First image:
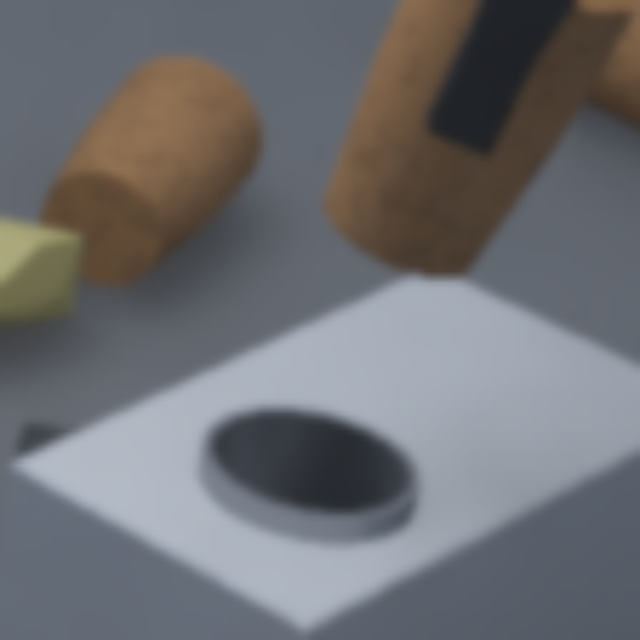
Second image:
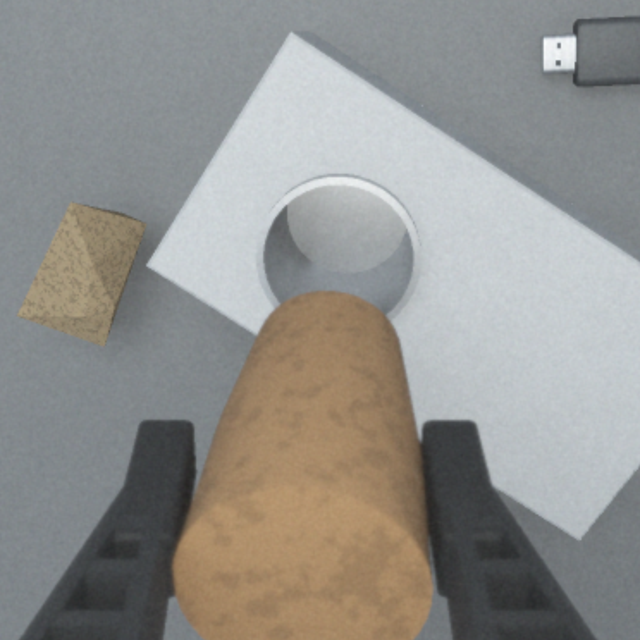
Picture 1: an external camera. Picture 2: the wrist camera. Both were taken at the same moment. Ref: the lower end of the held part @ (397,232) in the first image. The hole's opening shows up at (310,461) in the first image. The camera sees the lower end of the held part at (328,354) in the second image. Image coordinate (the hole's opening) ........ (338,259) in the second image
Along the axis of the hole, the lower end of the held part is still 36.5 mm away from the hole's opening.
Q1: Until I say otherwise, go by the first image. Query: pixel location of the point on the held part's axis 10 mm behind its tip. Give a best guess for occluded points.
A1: (429,172)

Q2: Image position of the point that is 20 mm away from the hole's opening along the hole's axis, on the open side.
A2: (333,333)

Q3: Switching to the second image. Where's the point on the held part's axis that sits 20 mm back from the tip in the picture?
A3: (318,440)

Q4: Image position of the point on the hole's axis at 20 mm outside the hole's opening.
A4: (332,287)

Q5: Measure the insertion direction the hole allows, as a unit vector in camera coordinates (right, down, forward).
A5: [0.07, -0.23, 0.97]

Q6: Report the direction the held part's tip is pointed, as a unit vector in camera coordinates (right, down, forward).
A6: [0.08, -0.47, 0.88]

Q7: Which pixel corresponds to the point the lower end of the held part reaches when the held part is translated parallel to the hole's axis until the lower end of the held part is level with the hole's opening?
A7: (339,290)

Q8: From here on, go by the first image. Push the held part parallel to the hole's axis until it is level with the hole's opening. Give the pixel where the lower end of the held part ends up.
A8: (353,468)

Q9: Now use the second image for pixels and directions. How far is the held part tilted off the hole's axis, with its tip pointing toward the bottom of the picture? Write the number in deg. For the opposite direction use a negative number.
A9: -15

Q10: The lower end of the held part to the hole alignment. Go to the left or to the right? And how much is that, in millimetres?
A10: 0 mm

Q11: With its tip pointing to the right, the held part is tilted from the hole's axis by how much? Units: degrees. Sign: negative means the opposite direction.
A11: 0

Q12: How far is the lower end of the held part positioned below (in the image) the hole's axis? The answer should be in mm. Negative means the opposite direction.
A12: 6
